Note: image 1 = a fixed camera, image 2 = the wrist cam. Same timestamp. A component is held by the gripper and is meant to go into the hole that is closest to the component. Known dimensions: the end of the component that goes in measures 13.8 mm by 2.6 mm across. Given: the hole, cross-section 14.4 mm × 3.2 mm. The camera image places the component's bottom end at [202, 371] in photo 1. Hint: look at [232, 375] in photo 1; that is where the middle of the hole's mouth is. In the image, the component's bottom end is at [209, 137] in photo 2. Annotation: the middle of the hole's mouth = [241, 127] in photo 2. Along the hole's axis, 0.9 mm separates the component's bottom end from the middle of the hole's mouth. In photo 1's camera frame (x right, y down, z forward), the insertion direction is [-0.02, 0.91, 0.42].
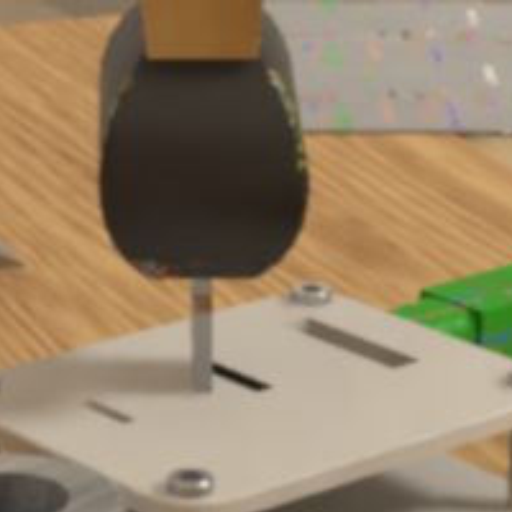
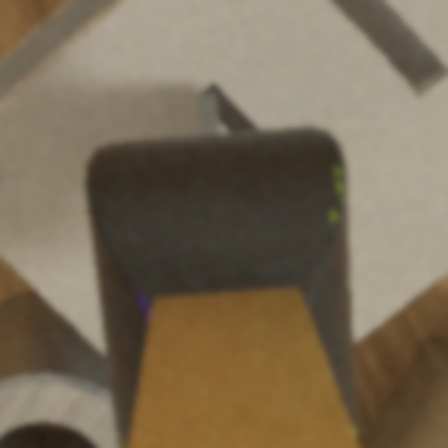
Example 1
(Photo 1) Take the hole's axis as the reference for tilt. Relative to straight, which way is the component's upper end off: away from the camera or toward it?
Its upper end is off toward the camera.
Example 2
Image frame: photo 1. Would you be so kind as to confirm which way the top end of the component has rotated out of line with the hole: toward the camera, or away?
Toward
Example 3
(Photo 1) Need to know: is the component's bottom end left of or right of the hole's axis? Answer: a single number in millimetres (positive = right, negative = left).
-4.2
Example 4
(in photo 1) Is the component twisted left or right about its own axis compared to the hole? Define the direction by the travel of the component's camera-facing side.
Left
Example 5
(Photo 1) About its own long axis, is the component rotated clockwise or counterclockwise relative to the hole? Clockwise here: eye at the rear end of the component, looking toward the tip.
Clockwise
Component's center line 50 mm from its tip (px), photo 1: [199, 29]
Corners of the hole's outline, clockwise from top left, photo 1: [191, 364], [208, 359], [274, 387], [256, 392]
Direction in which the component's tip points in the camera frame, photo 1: [-0.03, 0.85, 0.52]
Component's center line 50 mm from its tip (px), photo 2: [234, 394]
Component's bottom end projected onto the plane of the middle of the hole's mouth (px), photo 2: [209, 134]
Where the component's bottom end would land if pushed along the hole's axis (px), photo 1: [202, 377]
